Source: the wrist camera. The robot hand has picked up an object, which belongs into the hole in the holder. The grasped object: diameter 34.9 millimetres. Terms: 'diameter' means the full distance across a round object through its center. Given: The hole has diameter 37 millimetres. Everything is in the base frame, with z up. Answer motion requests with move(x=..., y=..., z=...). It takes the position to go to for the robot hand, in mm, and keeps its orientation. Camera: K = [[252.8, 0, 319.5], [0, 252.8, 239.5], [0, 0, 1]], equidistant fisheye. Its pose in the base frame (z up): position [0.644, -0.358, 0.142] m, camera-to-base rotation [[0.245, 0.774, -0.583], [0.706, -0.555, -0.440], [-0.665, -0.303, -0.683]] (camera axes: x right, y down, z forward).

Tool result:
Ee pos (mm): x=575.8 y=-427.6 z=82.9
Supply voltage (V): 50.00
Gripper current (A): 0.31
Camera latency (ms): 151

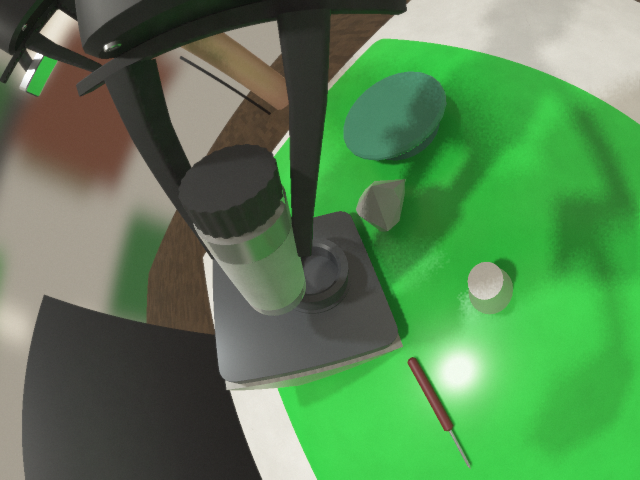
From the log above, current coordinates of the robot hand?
x=575.8 y=-427.6 z=82.9

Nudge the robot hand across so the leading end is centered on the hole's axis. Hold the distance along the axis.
move(x=556.6, y=-410.0, z=69.1)

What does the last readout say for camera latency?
151 ms

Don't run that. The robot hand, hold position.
move(x=575.8, y=-427.6, z=82.9)
